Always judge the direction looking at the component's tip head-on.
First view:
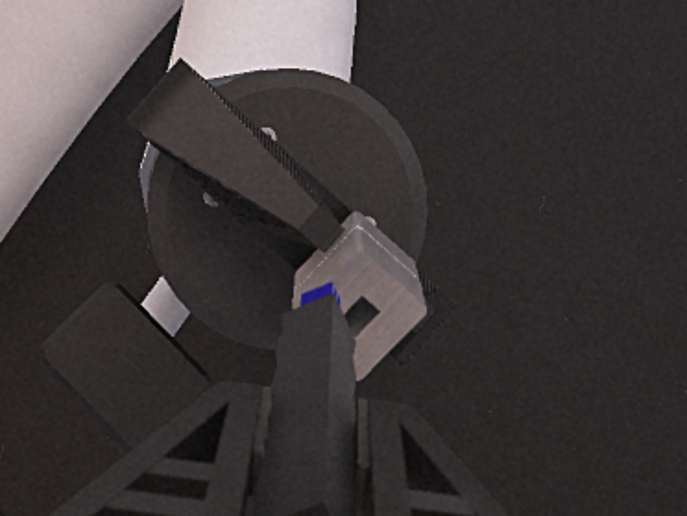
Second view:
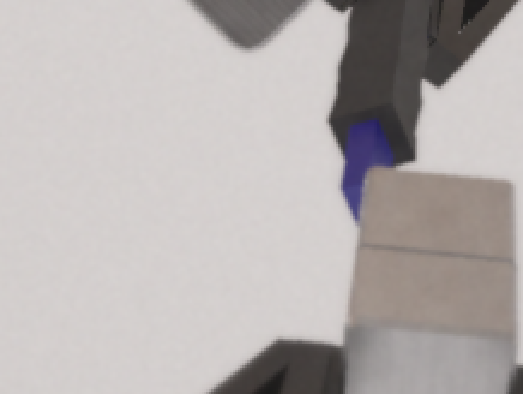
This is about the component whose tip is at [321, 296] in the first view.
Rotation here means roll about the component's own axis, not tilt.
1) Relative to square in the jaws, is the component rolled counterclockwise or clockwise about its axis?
Clockwise
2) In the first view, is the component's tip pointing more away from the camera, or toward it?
Away
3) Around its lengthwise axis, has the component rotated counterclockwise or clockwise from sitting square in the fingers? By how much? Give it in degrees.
29.6 degrees clockwise
